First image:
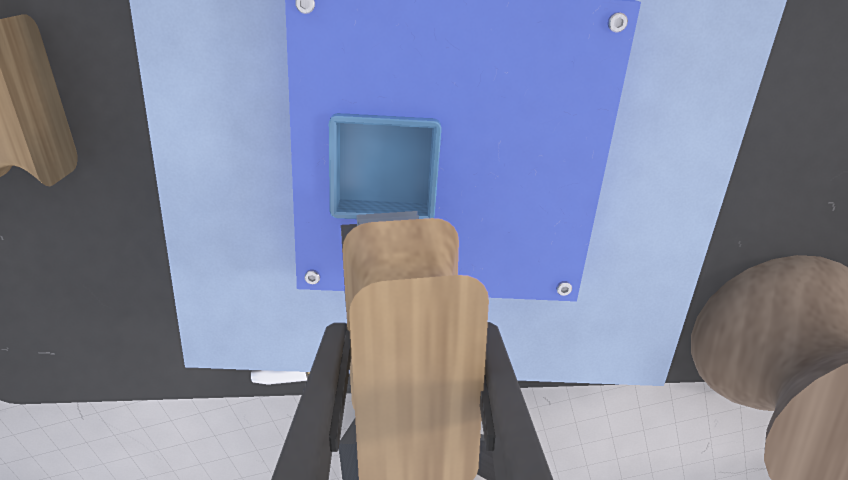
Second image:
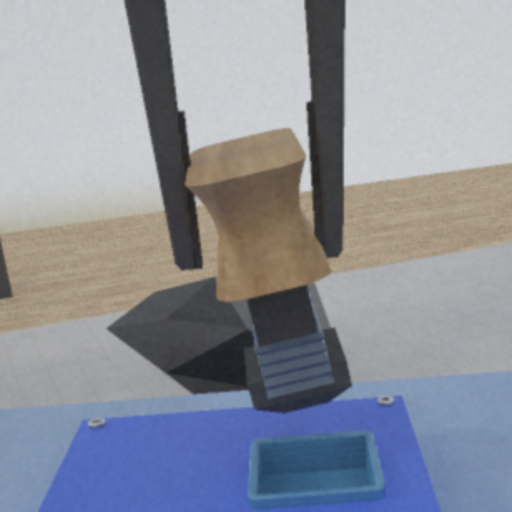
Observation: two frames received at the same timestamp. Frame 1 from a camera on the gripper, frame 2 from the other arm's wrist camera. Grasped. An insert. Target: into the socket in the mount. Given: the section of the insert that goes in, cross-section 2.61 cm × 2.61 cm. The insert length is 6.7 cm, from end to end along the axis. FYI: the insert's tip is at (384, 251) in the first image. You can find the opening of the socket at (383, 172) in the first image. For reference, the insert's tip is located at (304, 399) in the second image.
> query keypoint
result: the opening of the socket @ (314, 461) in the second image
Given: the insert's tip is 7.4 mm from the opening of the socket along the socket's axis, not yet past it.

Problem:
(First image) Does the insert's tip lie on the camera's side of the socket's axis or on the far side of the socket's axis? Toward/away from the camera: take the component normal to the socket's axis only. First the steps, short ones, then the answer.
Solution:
The first image: tip at (384, 251), socket at (383, 172)
The second image: tip at (304, 399), socket at (314, 461)
Let g be the gap along the axis, d the offset away from the first image's camera, and s the offset to the right in the first image
s ≈ 2.6 mm
In the first image it looks 24.3 mm out along the axis: 0.36 g + 0.93 d - 0.02 s = 24.3
In the second image it looks 17.2 mm out along the axis: 0.89 g + 0.46 d + 0.02 s = 17.2
Solving: g = 7.2 mm, d = 23.4 mm
Answer: far side
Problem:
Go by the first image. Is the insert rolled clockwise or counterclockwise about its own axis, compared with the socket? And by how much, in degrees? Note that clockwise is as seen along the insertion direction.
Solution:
counterclockwise, 3 deg
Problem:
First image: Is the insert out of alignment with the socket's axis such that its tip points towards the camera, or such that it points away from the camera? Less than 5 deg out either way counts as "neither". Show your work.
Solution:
Tip at (384, 251)
50 mm back along its center line: (408, 350)
If it were straight, that would be at (375, 355)
The difference has a component of 6.2 px towards the camera
At about 3.43 px/mm, that's 6.2 / 3.43 = 1.8 mm
Its back end leans asin(1.8 / 50) = 2° that way, so its tip points away from the camera
Answer: neither
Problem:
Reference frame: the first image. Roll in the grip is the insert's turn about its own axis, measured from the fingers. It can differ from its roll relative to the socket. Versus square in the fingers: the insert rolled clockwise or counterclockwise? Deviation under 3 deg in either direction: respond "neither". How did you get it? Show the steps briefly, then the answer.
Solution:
Across its tip, its midline runs from (364, 253) to (404, 250)
Square in the fingers, that would run from (364, 253) to (404, 250)
So it's rolled about 0°
Answer: neither
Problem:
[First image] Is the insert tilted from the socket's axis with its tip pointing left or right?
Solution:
left
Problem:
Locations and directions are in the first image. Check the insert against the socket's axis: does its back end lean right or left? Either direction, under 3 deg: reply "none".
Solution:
right
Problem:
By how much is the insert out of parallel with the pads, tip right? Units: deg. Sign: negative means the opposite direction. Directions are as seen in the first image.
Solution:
-9
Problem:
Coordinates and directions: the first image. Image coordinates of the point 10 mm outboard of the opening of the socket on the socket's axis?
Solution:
(382, 184)
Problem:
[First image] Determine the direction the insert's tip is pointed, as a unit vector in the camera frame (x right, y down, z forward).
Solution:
[-0.16, -0.43, 0.89]
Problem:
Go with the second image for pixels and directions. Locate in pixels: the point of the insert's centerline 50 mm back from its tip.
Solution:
(260, 221)
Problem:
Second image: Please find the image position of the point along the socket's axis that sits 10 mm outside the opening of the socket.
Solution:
(311, 425)
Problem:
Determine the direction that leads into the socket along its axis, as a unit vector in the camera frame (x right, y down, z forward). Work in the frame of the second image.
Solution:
[0.06, 0.91, 0.42]
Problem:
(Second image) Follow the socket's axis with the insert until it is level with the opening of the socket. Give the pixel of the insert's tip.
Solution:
(306, 423)
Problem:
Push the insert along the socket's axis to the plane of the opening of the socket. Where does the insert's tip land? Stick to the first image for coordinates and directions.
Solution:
(385, 240)
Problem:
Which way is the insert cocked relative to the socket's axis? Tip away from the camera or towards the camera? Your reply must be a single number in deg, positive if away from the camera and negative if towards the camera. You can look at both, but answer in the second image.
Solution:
2
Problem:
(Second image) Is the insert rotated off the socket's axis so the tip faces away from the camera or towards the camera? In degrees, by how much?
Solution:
away, 2 deg
